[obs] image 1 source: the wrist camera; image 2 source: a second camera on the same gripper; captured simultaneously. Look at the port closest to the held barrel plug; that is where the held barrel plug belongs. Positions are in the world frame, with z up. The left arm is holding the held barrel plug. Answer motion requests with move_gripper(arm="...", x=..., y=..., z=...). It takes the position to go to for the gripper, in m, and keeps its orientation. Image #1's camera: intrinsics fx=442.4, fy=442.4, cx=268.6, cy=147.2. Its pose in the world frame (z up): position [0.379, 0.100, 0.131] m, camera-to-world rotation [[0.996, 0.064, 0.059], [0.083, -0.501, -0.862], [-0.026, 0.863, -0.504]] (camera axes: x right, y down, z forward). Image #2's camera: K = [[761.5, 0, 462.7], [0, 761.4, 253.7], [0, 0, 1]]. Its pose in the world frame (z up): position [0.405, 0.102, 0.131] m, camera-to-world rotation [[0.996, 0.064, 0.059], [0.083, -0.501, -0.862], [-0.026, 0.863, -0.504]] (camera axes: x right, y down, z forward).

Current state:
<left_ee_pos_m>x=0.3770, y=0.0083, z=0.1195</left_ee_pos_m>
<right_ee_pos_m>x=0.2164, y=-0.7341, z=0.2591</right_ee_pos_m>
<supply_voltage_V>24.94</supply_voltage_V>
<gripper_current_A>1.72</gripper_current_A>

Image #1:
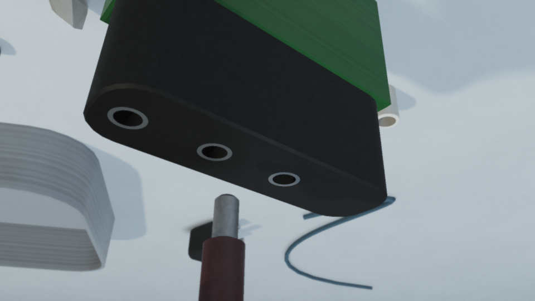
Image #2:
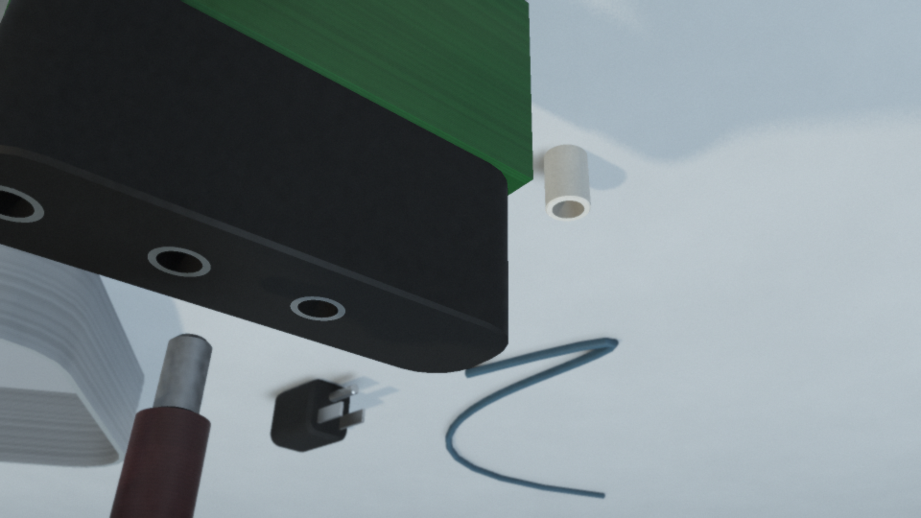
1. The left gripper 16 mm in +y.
move_gripper(arm="left", x=0.3770, y=0.0243, z=0.1195)

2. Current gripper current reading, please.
1.72 A
